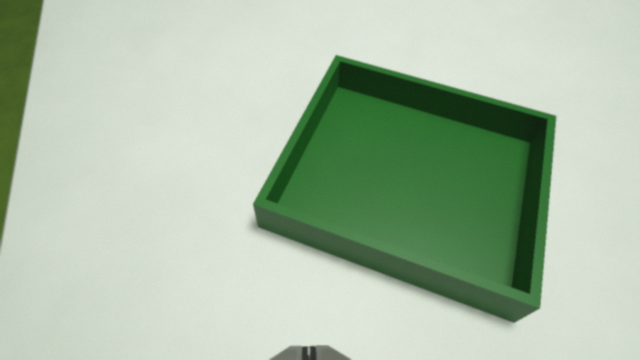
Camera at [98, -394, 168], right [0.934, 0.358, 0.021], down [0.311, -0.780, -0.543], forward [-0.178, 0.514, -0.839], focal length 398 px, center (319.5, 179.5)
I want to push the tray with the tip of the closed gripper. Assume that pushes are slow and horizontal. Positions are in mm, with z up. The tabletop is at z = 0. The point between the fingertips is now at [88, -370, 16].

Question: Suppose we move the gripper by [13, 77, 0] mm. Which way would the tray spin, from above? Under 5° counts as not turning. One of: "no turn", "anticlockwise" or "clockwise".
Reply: no turn

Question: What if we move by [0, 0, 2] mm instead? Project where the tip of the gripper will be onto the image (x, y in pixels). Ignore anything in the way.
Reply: [308, 349]
